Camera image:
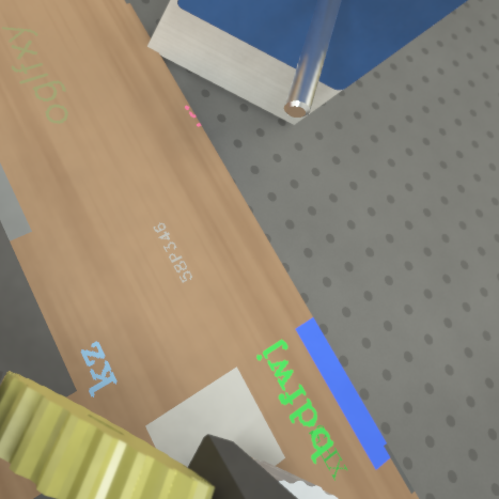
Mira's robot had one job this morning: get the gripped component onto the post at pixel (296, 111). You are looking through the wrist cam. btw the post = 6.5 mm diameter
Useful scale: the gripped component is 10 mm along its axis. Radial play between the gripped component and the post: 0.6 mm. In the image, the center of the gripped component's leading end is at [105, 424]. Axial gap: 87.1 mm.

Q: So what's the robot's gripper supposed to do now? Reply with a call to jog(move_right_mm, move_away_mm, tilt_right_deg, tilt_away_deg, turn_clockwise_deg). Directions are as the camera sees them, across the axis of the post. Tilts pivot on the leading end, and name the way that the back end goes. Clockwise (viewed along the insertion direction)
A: jog(16.6, 10.8, 2, 1, 0)
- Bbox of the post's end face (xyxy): [286, 106, 305, 117]
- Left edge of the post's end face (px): [286, 109]
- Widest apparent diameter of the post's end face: 19 px
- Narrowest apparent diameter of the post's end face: 12 px
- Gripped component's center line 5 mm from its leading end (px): [92, 453]
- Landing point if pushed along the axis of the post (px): [239, 69]
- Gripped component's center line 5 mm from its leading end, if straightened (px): [94, 453]
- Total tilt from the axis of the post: 3°
